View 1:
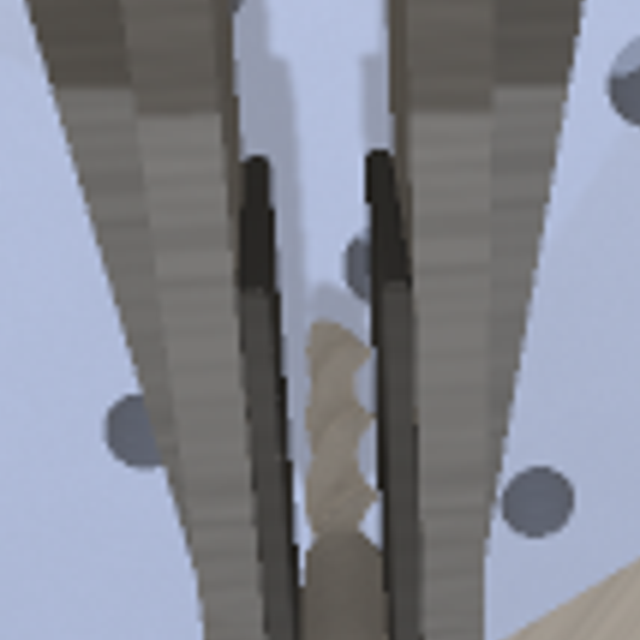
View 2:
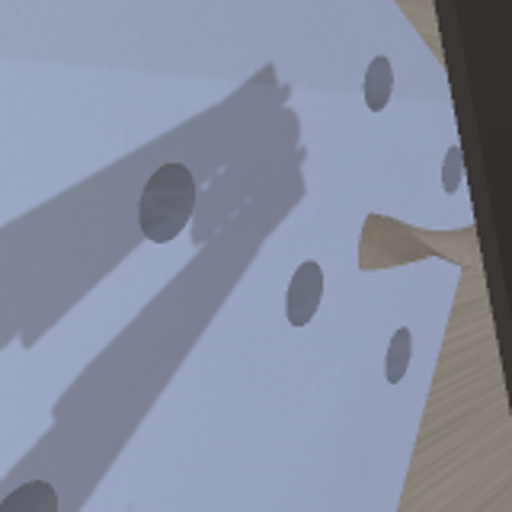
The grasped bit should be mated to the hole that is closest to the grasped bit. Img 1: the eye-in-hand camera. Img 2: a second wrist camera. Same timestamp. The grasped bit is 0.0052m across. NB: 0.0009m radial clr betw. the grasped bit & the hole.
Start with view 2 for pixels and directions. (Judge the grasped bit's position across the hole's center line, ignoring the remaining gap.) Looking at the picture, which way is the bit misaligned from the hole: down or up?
Down

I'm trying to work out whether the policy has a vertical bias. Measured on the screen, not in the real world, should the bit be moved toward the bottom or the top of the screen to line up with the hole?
Top

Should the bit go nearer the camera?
Yes

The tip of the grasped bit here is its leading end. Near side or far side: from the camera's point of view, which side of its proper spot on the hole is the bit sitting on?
Far side
